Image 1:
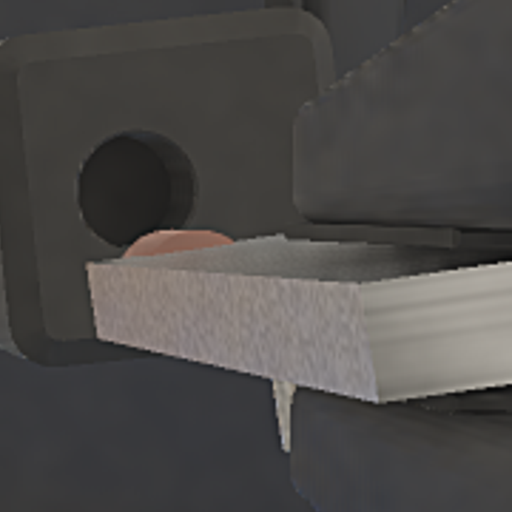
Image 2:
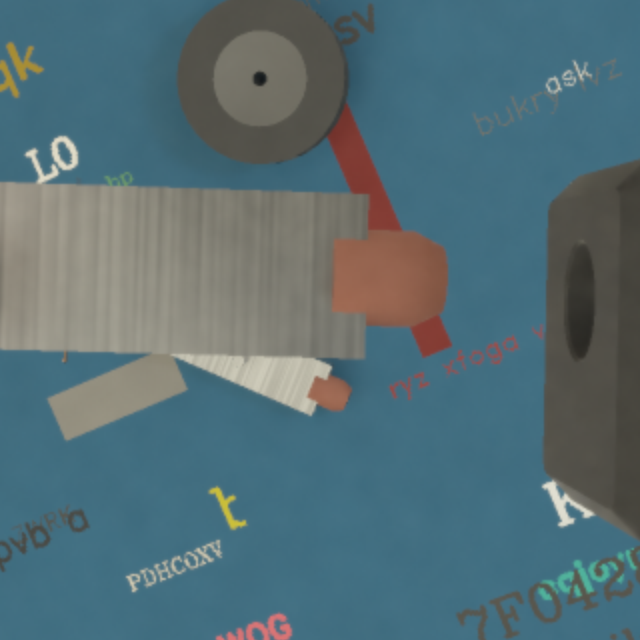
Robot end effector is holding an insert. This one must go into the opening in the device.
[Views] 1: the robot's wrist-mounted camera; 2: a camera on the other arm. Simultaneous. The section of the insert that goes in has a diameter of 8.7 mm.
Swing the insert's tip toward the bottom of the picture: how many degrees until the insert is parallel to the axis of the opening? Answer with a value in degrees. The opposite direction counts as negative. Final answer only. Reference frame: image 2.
-0.8

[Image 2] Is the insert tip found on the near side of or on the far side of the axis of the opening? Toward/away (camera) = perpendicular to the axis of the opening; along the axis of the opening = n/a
far side

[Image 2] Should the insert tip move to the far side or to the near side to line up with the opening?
near side

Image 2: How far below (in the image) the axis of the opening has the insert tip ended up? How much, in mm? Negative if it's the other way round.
-1.7

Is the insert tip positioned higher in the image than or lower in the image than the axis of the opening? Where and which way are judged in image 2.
higher

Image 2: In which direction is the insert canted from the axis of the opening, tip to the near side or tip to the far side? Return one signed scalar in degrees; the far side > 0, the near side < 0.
1.5
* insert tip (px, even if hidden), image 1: (162, 284)
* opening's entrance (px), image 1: (136, 191)
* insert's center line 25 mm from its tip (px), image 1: (261, 294)
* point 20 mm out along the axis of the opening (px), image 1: (208, 193)
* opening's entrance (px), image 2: (578, 301)
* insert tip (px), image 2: (441, 280)
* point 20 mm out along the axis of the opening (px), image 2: (344, 297)
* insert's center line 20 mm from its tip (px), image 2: (219, 273)
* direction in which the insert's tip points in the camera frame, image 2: [1.00, 0.03, 0.05]
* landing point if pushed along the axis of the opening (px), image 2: (558, 282)
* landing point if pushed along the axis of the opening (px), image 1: (126, 277)
